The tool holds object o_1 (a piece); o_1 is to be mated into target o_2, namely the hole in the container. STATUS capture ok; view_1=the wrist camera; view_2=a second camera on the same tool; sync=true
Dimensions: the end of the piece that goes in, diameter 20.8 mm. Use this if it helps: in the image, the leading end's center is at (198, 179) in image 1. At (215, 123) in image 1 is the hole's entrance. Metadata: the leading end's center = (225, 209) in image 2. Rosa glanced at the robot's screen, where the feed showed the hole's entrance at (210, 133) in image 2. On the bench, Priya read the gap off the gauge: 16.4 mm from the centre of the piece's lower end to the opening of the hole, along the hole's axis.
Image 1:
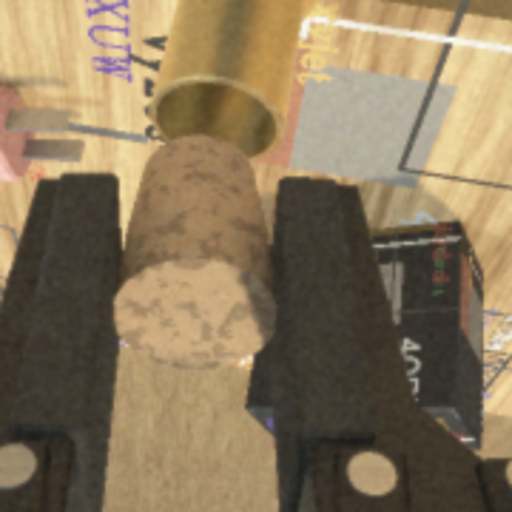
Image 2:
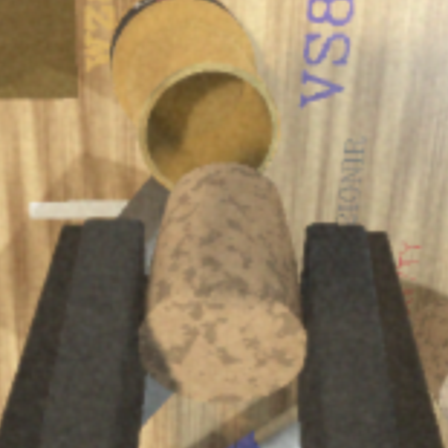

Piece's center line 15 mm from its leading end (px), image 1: (196, 247)
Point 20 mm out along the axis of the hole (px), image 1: (194, 220)
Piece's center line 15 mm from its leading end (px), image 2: (223, 277)
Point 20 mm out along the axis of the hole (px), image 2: (228, 179)
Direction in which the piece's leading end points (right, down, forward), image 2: [0.01, -0.66, 0.75]
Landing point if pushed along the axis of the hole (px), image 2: (210, 169)
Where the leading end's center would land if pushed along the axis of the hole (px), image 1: (216, 100)

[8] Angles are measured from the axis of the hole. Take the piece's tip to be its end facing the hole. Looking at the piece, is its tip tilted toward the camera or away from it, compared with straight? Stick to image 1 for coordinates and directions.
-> away

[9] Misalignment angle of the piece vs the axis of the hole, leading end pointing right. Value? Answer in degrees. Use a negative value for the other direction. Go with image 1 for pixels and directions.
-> -7

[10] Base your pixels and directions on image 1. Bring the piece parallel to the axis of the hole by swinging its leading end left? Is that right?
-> No

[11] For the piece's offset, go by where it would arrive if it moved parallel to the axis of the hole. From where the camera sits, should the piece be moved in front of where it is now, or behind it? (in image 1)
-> behind

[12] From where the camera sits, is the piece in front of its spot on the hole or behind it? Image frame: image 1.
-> in front

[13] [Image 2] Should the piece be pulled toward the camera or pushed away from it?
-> pulled

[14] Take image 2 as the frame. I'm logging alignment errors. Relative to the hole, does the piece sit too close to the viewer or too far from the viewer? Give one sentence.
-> It sits too far from the viewer.
